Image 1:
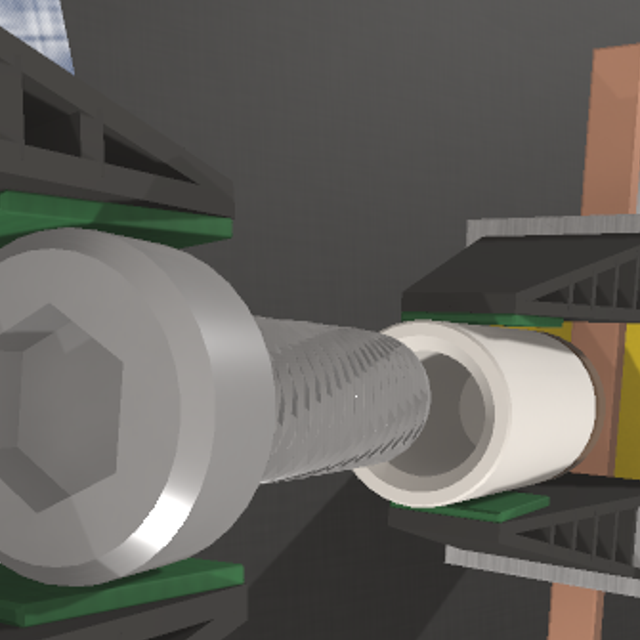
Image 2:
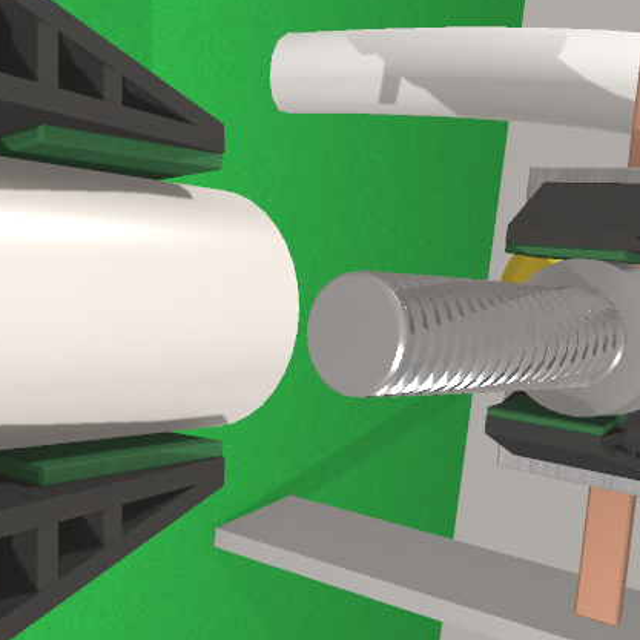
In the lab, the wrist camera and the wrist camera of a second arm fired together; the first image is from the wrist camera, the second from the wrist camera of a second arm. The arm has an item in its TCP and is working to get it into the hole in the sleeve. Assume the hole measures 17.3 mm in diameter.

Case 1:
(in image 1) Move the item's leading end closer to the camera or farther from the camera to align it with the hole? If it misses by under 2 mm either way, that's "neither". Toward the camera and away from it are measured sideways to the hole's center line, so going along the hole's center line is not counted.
farther

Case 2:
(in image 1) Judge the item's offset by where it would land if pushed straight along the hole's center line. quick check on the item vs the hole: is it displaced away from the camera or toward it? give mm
toward the camera, 4 mm

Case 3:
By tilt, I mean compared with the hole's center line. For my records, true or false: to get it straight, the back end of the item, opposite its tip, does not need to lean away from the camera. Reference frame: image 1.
False

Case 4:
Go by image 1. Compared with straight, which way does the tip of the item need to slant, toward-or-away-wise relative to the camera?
Toward the camera

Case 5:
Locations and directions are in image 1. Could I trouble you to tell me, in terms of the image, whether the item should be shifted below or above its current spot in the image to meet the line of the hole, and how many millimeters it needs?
Below, 2 mm

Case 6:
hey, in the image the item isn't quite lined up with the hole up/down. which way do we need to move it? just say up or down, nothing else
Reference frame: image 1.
down

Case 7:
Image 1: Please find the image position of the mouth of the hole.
(416, 414)

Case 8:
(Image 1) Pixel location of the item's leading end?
(366, 397)

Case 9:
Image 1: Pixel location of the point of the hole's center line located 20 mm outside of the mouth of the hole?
(347, 418)

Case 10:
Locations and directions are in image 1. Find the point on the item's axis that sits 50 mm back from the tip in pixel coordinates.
(139, 405)

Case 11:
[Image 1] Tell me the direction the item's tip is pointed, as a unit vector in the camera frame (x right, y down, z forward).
[0.54, -0.04, 0.84]

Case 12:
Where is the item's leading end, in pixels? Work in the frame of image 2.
(350, 334)

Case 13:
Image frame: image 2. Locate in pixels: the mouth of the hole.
(207, 308)

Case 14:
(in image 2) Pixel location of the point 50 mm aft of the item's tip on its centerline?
(570, 337)

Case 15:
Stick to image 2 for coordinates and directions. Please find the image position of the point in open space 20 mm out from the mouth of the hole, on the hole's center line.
(320, 310)

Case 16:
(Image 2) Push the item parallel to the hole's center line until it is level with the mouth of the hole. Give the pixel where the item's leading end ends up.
(229, 335)

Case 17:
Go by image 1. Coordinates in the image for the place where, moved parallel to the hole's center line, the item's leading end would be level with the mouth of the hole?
(441, 394)

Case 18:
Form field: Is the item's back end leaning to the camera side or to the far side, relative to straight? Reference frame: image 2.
The back end leans 6° to the camera side.
